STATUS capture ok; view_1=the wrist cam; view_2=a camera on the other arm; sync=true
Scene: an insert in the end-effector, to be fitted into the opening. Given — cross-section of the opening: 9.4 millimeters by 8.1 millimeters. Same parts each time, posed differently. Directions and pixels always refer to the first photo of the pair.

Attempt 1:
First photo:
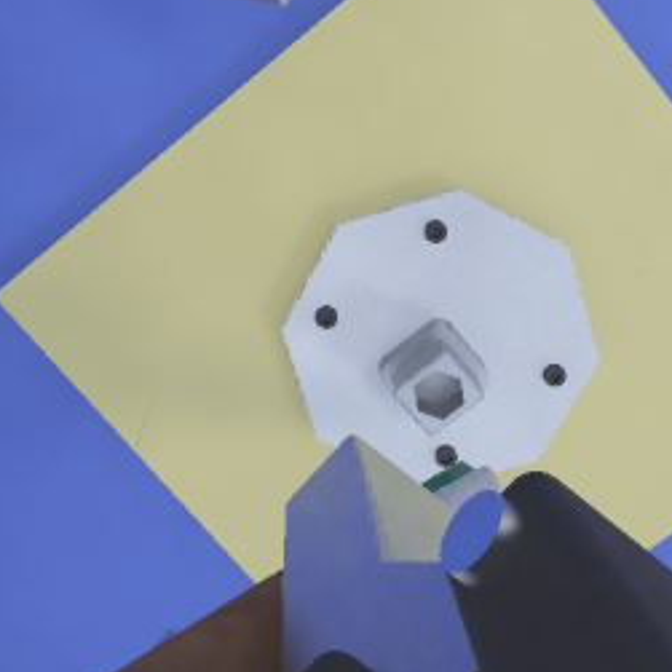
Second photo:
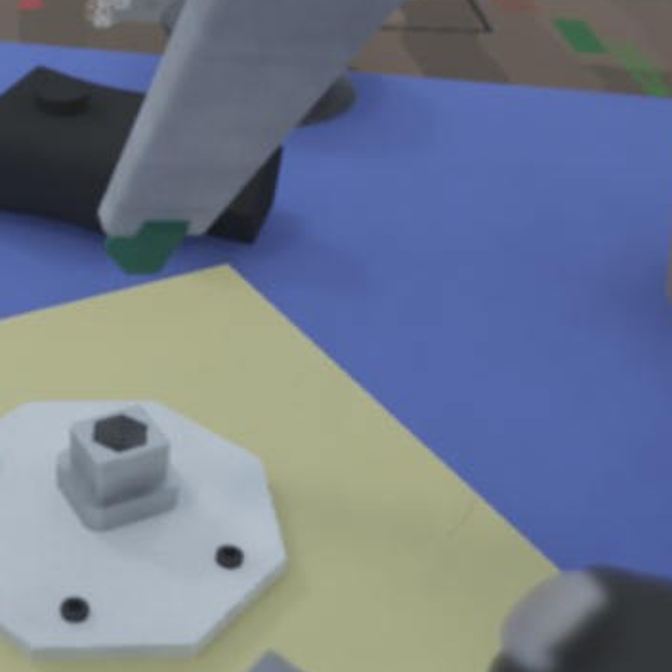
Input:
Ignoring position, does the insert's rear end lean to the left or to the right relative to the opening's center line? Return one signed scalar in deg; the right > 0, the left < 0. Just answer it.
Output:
-18
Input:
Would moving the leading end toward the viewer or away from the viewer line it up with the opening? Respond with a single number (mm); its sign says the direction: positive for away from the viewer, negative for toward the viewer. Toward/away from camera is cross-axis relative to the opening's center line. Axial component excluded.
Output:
-1.9
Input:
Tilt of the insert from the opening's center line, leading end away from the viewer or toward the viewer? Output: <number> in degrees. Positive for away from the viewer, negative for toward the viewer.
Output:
22
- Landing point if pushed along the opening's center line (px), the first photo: (440, 405)

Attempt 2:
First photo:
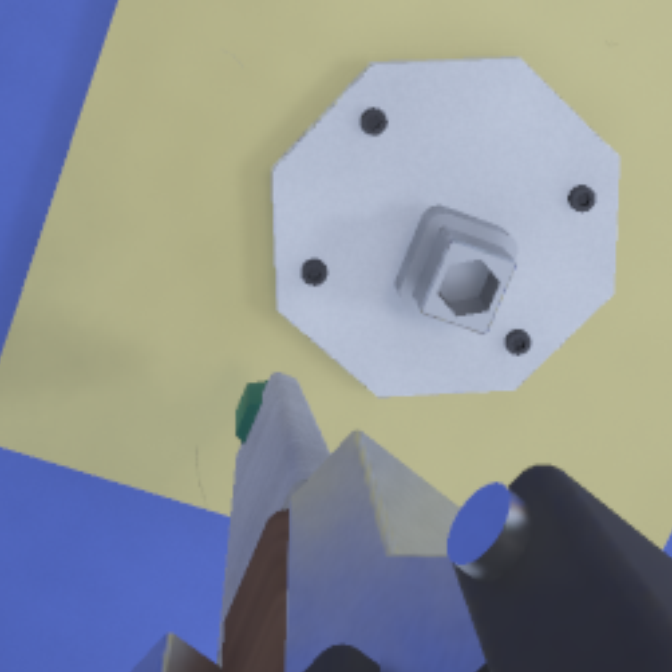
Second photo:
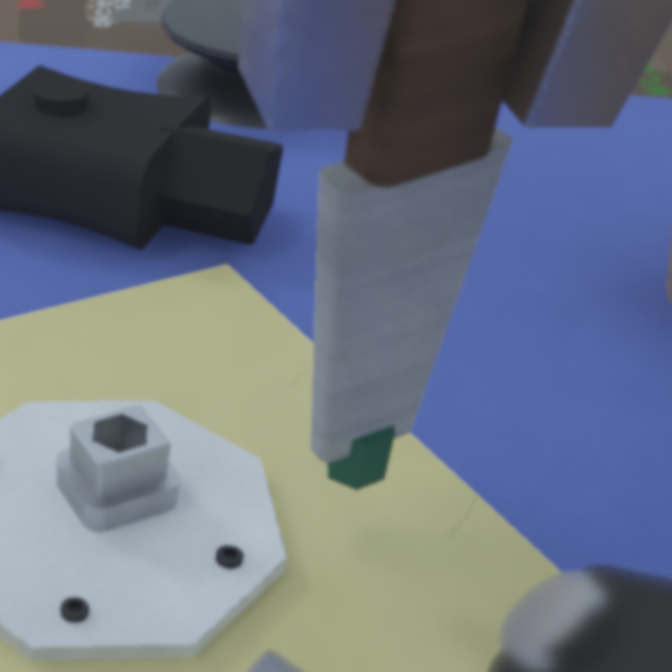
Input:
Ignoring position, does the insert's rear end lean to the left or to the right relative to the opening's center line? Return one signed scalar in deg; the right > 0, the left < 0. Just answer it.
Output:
4
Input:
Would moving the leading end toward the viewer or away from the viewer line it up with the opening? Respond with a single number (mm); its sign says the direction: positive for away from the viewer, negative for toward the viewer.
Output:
-9.0
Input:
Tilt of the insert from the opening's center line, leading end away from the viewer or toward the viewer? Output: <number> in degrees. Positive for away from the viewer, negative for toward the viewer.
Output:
5
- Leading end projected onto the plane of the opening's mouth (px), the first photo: (265, 403)

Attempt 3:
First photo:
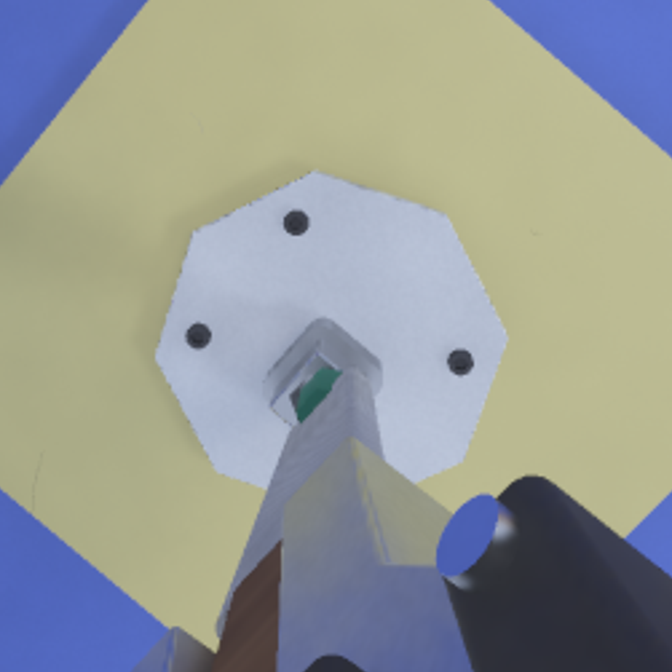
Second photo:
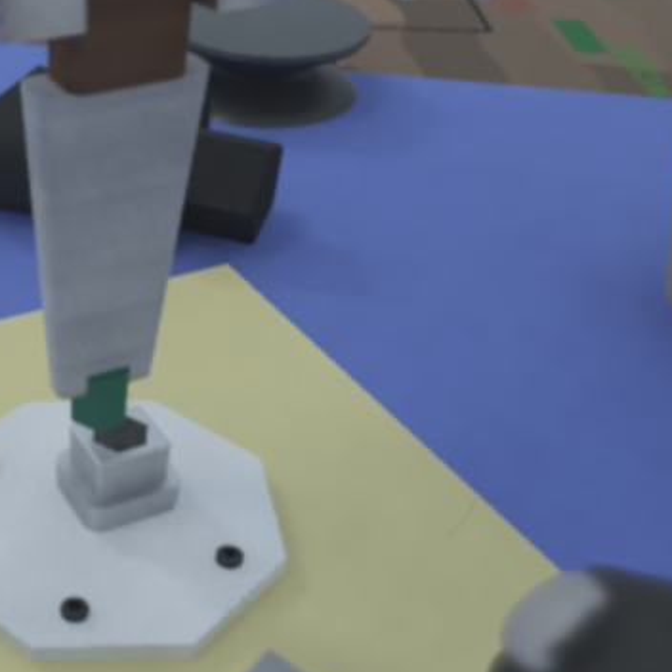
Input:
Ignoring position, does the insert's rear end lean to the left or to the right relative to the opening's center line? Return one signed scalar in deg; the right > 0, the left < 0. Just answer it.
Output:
0
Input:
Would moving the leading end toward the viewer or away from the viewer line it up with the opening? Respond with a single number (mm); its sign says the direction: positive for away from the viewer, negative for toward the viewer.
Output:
3.6
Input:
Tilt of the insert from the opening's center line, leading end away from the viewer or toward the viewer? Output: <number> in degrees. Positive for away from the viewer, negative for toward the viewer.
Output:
0
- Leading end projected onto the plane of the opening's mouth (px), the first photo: (334, 381)
